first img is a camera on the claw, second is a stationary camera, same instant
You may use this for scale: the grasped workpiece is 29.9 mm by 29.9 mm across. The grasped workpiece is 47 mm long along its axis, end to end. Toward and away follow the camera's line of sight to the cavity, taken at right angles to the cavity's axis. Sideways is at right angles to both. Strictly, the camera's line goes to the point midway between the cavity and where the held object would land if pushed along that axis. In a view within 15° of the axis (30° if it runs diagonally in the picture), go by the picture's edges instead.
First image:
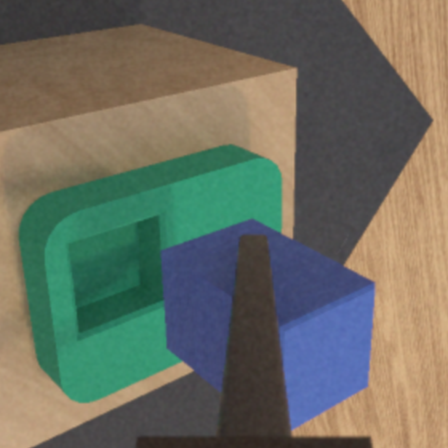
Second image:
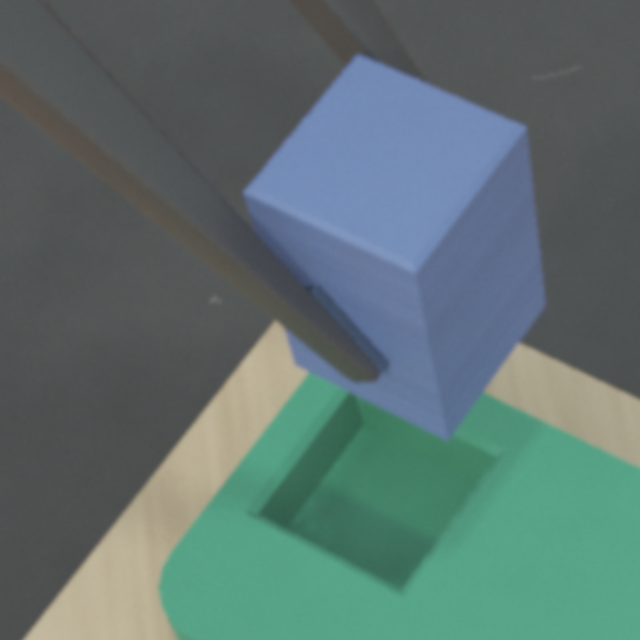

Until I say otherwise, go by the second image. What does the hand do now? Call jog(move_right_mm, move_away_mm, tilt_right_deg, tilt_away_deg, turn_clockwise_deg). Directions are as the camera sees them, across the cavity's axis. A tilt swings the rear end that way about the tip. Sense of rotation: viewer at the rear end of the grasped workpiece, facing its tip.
jog(-12.9, -3.1, 0, 0, 0)
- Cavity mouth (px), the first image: [121, 275]
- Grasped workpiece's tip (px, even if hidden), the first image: [208, 281]
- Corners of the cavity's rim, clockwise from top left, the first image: [70, 245], [161, 216], [166, 301], [81, 335]
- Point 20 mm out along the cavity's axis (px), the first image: [157, 302]
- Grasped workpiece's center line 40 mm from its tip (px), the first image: [308, 347]
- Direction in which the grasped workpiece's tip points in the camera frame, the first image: [-0.63, -0.33, 0.71]
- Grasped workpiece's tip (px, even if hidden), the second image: [421, 338]
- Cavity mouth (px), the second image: [376, 481]
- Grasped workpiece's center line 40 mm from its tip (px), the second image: [390, 186]
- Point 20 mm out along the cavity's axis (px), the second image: [360, 421]
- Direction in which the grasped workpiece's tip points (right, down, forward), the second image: [0.06, 0.50, 0.86]
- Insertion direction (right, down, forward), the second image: [0.06, 0.50, 0.86]
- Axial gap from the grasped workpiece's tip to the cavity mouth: 35.7 mm
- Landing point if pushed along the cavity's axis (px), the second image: [443, 450]
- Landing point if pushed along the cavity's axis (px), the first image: [139, 236]
